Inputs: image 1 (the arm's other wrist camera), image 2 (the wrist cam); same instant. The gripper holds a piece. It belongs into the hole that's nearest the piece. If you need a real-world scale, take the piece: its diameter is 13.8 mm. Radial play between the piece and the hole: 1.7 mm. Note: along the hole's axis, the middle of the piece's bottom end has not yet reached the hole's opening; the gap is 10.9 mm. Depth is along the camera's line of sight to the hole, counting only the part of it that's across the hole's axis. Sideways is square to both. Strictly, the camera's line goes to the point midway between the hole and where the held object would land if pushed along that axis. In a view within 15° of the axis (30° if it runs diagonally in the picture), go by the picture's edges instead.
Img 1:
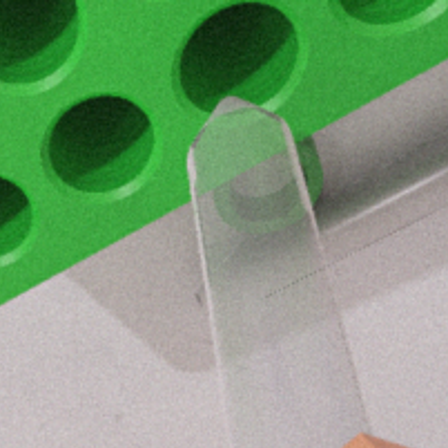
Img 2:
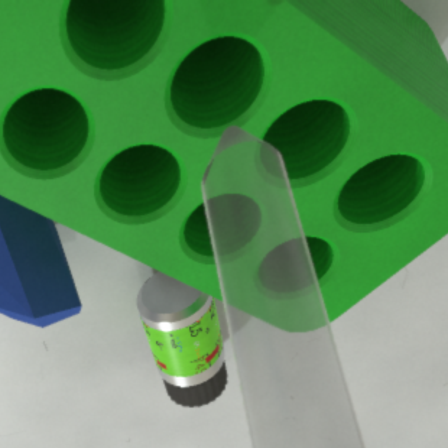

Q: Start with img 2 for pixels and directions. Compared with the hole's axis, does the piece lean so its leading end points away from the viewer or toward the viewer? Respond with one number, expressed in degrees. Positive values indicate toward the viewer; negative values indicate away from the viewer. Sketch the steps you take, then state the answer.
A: If it were straight, the piece would be seen about 36° from end-on
It's seen about 36° from end-on
Its tail end leans 36 - 36 = 0°
Final answer: 0

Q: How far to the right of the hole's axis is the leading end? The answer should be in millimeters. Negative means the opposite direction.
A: +0.6

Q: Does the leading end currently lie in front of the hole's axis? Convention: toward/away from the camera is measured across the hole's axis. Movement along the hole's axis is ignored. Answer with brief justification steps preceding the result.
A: Img 2: leading end at (231,134), hole at (217,88)
Img 1: leading end at (229,107), hole at (238,65)
Let g be the gap along the axis, d the offset away from img 2's camera, and s the offset to the right in img 2
s ≈ 0.6 mm
In img 2 it looks 7.9 mm out along the axis: 0.55 g + 0.84 d = 7.9
In img 1 it looks 4.9 mm out along the axis: 0.48 g - 0.33 d + 0.81 s = 4.9
Solving: g = 10.8 mm, d = 2.3 mm
Final answer: no
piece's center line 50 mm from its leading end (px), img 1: (278,341)
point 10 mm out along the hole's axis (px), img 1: (246,100)
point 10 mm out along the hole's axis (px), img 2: (225,121)
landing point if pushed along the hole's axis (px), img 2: (223,98)
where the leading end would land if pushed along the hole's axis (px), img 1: (221,69)

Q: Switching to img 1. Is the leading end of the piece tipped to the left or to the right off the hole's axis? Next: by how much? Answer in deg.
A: 0 degrees

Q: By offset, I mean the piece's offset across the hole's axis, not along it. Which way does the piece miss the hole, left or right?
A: left

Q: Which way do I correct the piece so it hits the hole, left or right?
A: right
